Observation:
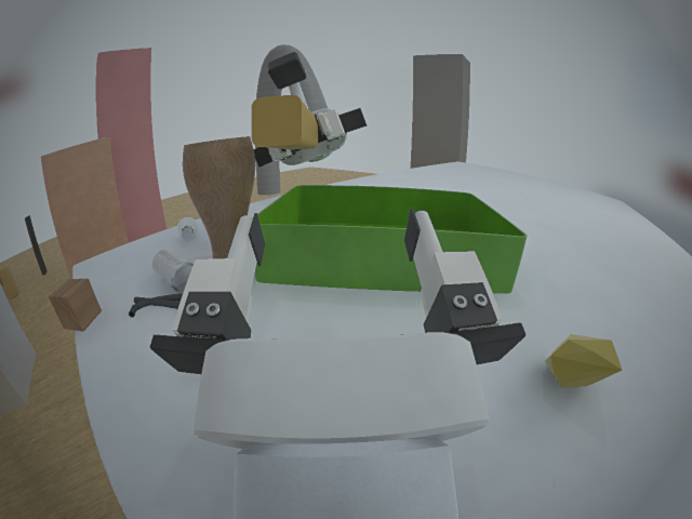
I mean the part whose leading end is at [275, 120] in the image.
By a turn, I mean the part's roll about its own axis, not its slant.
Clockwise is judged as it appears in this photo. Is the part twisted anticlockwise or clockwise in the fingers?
Clockwise
